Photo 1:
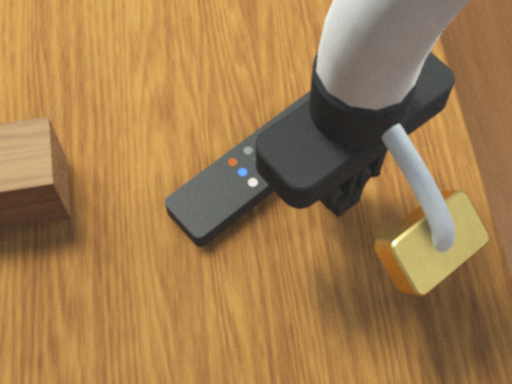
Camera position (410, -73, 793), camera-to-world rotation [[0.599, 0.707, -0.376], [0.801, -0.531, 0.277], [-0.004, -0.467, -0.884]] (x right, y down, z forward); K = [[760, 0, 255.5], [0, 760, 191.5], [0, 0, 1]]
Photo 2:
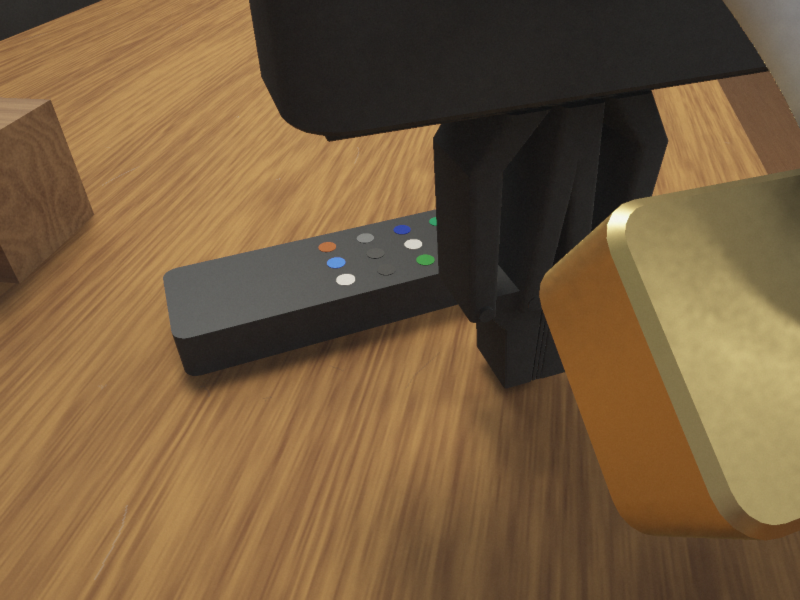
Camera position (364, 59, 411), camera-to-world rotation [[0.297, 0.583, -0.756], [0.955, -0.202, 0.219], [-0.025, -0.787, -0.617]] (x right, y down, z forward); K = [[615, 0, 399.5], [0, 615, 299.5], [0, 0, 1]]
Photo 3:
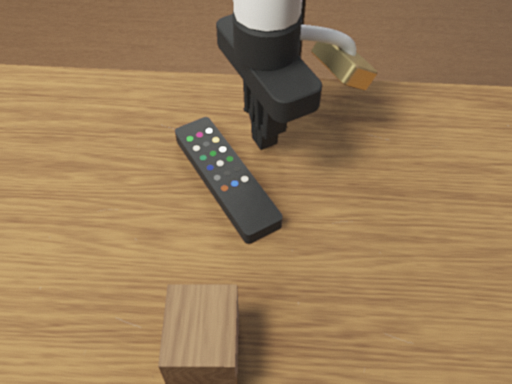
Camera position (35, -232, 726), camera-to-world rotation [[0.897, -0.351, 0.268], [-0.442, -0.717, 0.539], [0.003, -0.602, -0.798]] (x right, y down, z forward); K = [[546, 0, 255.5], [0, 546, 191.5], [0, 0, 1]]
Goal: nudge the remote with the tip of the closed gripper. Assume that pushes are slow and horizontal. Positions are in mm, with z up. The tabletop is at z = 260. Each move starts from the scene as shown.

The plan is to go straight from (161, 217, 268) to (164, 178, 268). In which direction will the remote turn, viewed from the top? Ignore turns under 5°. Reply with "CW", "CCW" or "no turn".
no turn

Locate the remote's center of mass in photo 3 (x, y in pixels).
(225, 175)

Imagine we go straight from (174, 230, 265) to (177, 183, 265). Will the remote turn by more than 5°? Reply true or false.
false

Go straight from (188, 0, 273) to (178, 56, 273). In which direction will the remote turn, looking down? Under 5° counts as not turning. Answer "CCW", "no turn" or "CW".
no turn

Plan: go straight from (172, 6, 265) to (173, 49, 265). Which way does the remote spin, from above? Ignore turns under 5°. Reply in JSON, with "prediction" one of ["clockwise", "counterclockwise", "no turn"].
{"prediction": "no turn"}

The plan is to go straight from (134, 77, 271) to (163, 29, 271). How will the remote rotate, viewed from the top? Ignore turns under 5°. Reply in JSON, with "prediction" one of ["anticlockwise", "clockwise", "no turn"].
{"prediction": "anticlockwise"}

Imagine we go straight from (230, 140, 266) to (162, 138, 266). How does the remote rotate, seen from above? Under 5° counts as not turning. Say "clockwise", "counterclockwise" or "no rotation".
counterclockwise

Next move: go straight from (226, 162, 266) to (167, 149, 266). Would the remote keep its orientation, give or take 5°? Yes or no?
No
